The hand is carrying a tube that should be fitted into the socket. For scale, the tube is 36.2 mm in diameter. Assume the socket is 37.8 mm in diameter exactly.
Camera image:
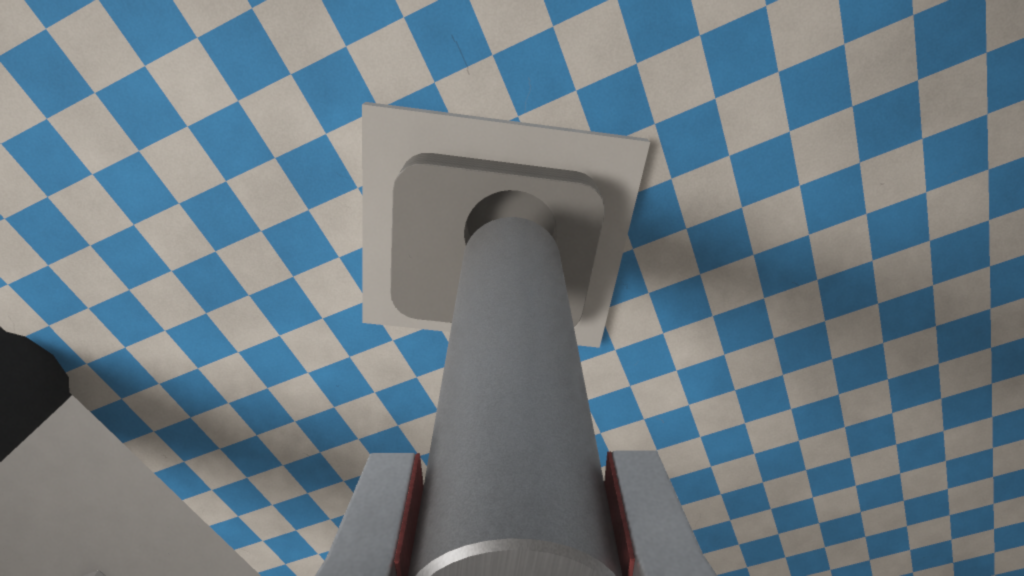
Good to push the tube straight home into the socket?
Not yet. Move the tube 2.6 mm nearer to the camera. Then slide it straight in.
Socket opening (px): (511, 235)
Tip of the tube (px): (511, 262)
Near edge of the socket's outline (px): (510, 190)
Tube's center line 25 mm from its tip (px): (512, 295)
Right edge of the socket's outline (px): (558, 235)
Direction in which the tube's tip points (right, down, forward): [0.00, -0.48, 0.88]
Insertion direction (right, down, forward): [0.00, -0.48, 0.88]
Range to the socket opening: 22.0 cm
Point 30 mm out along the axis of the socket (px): (511, 268)
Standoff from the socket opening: 19.7 mm
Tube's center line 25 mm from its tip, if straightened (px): (512, 295)
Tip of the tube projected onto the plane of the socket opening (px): (511, 241)
